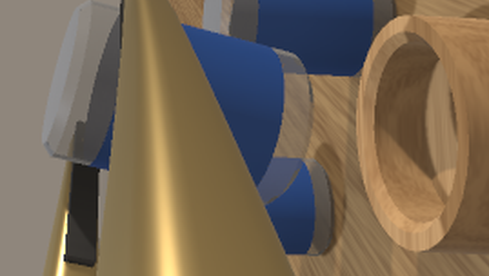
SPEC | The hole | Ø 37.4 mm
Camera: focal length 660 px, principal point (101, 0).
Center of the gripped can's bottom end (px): (279, 128)
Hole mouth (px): (402, 129)
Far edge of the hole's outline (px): (365, 127)
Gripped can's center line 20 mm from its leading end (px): (190, 106)
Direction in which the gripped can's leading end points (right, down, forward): [0.96, 0.25, 0.13]
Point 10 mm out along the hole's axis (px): (355, 127)
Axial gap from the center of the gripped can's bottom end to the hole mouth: 26 mm
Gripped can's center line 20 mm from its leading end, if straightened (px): (185, 124)
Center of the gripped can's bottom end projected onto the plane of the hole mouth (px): (401, 134)
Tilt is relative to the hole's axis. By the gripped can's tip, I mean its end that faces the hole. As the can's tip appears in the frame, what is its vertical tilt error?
Tip tilted down
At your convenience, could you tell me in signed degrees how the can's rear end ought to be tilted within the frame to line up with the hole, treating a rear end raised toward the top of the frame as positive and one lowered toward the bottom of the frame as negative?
-10.5°
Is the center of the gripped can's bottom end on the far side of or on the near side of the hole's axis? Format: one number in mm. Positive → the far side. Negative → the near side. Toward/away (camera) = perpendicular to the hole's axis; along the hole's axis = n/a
1
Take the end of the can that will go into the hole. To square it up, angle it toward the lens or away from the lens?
Toward the lens
